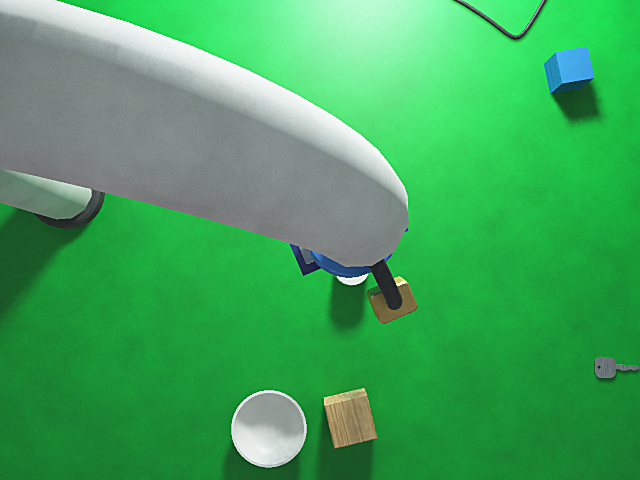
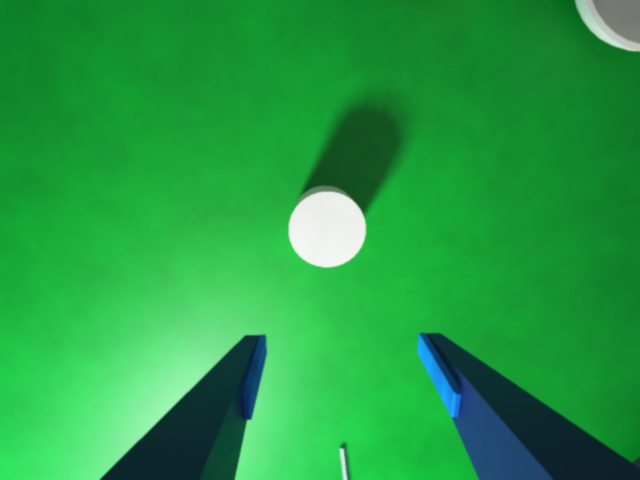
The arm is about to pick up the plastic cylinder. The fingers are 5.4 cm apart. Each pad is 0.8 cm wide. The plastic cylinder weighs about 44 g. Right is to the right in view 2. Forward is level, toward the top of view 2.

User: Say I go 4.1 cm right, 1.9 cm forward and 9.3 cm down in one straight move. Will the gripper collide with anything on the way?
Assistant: Yes
